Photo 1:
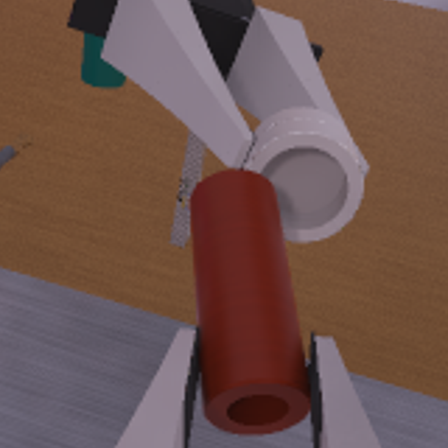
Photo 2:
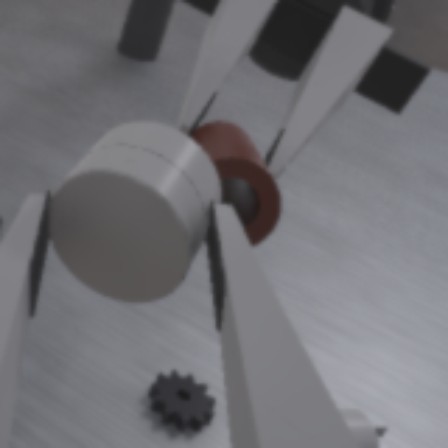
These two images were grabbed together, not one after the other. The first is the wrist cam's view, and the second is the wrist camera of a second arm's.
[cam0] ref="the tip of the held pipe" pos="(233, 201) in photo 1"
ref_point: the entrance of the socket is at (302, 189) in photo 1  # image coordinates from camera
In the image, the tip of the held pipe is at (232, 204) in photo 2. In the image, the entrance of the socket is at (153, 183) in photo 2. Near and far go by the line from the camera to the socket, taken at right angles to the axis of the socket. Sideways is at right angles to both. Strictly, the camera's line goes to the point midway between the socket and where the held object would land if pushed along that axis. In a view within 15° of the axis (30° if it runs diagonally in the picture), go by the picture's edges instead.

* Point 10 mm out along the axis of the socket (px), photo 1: (303, 204)
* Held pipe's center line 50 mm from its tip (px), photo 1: (253, 370)
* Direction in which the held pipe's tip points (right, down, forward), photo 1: [-0.03, -0.73, 0.68]
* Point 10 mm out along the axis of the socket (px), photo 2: (167, 163)
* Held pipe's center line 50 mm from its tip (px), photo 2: (220, 161)
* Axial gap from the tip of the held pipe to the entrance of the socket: 9.3 mm
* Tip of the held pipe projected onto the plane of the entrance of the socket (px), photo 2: (222, 225)
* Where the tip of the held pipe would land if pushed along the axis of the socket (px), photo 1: (234, 187)
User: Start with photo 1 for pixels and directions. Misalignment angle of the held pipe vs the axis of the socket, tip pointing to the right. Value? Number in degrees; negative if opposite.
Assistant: -7
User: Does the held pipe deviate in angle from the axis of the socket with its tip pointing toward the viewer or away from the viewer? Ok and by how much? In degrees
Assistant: Toward, 23°
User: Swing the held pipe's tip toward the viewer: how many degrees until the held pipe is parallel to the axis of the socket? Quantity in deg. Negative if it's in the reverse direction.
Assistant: -23
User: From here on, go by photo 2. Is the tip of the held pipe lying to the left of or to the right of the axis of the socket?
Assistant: Right
